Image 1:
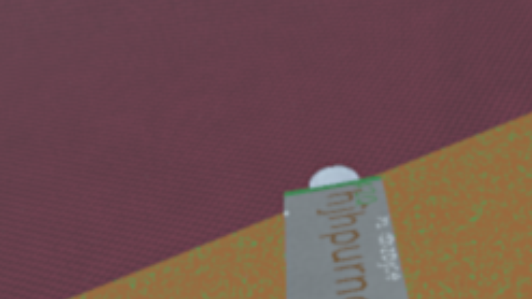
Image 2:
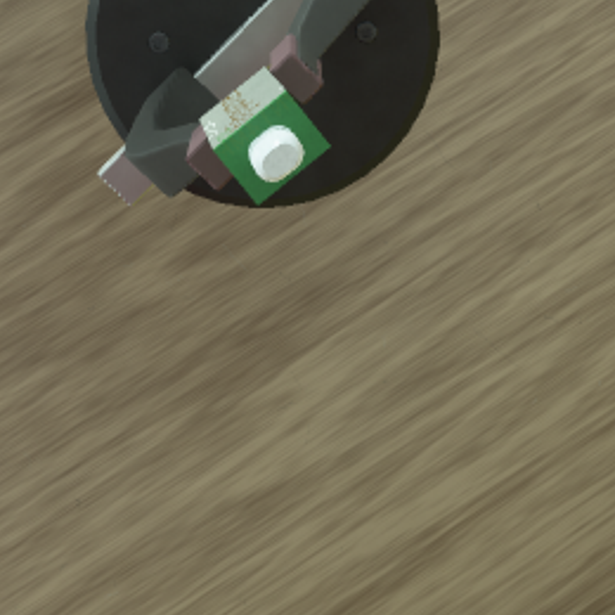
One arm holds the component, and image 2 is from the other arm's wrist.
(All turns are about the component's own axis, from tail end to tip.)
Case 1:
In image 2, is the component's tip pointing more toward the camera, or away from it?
Toward

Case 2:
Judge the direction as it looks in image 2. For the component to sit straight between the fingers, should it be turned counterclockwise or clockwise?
Counterclockwise
